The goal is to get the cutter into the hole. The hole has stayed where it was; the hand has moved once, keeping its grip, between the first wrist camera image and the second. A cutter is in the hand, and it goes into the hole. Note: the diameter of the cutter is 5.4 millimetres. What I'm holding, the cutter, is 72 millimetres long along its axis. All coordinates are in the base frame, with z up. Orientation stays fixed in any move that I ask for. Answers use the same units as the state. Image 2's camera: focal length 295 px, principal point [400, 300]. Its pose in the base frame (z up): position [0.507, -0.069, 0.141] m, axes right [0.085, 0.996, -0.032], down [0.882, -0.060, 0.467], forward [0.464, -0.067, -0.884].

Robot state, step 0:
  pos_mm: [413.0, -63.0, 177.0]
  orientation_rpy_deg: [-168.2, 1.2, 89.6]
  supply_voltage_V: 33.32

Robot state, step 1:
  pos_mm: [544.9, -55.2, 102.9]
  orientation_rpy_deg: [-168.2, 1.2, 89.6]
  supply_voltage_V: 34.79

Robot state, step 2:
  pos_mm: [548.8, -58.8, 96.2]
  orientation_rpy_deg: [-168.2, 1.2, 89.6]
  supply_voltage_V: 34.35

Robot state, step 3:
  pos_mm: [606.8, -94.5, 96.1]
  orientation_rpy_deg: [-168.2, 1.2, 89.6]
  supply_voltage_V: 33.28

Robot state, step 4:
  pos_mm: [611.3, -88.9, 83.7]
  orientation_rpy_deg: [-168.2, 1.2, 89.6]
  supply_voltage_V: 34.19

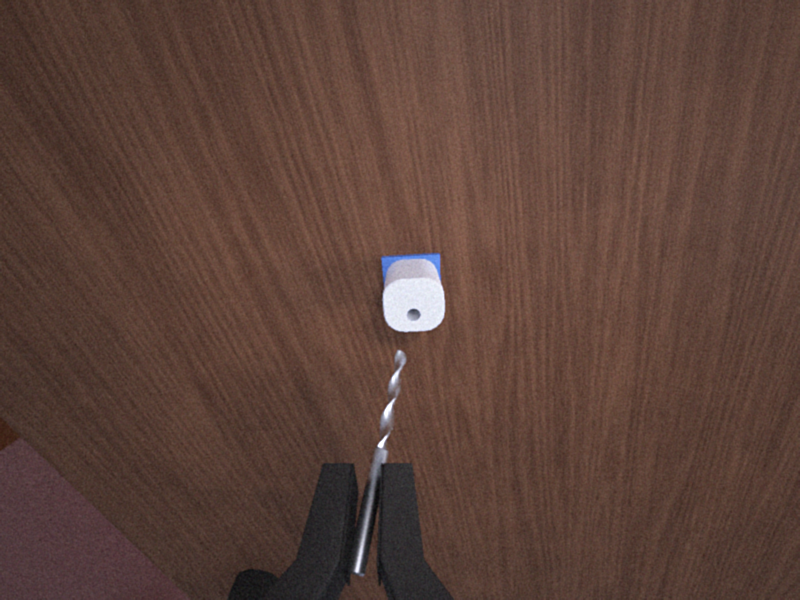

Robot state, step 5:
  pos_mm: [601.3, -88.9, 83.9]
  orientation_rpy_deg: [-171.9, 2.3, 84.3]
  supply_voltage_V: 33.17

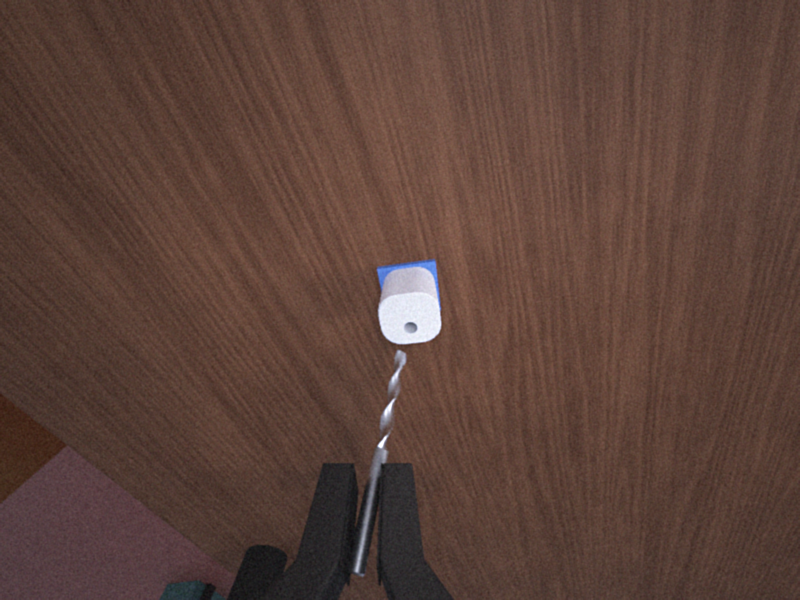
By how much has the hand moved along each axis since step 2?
[52.5, -30.1, -12.3]
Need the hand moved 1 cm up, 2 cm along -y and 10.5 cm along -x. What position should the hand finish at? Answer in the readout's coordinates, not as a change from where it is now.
[496.3, -108.9, 93.9]
